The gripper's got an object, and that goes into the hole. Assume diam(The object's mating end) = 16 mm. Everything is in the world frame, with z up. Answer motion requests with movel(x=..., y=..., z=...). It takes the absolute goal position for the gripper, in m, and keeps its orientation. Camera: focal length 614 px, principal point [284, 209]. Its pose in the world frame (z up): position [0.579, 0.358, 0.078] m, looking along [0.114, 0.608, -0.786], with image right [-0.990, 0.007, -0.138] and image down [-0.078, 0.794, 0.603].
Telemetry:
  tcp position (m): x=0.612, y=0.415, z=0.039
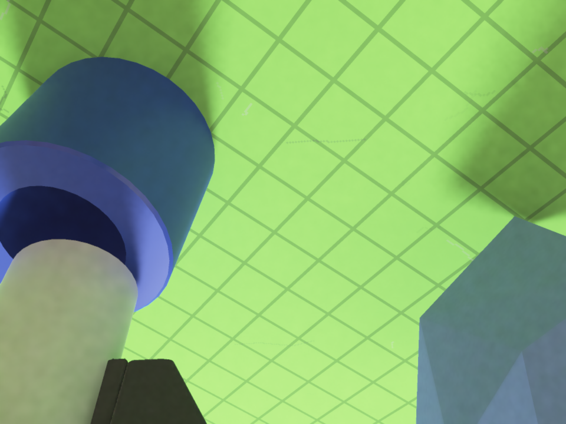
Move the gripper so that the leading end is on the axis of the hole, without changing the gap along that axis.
movel(x=0.614, y=0.410, z=0.039)
